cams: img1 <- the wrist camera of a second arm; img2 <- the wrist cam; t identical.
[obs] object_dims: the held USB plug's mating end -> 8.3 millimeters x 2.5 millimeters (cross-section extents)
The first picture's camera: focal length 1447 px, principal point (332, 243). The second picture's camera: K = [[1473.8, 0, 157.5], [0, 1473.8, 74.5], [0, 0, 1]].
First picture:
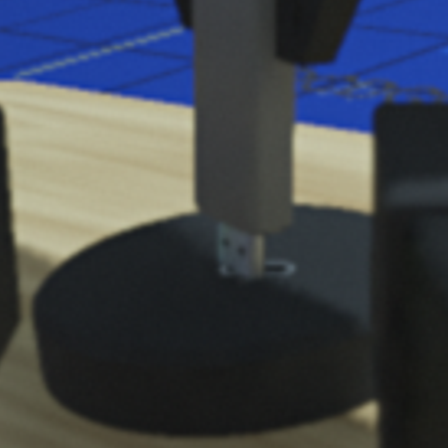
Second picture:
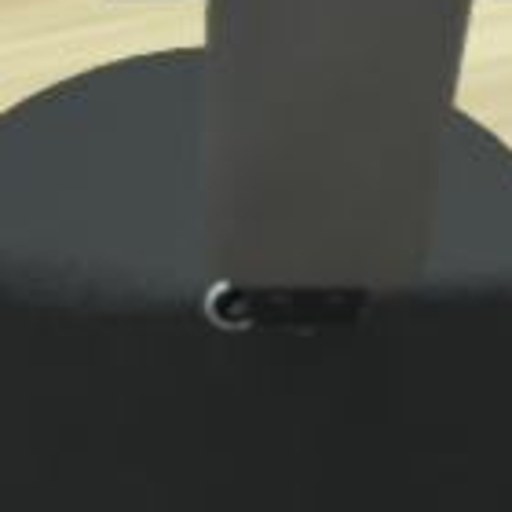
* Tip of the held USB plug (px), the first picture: (241, 269)
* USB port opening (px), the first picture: (257, 269)
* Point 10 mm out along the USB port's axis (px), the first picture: (249, 197)
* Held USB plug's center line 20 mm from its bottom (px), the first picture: (243, 117)
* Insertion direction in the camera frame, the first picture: [0.08, 0.93, 0.35]
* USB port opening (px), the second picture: (264, 284)
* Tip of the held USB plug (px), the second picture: (303, 314)
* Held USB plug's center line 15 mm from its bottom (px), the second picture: (319, 162)
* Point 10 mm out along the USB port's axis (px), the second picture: (264, 199)
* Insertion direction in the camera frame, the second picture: [0.06, 0.67, 0.74]
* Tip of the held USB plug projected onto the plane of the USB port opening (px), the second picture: (302, 328)
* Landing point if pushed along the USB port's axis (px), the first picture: (243, 282)
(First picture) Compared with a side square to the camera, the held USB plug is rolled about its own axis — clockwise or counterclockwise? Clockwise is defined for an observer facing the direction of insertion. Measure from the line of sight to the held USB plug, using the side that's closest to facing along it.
Counterclockwise
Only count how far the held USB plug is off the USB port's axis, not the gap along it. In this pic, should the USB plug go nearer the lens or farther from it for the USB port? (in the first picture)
Farther
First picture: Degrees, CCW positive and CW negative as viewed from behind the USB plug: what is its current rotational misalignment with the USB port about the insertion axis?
-37.2°
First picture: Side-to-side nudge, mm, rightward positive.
2.0 mm
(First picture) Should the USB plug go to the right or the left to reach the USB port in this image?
The right
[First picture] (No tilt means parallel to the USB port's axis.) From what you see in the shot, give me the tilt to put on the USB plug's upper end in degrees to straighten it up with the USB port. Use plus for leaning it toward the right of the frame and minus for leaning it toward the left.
-6.5°
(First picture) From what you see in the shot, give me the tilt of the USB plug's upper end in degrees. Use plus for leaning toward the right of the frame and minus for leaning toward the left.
6.5°
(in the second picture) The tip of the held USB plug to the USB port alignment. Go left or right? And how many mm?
2.7 mm left
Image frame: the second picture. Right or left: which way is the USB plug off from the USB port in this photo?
It's off to the right.
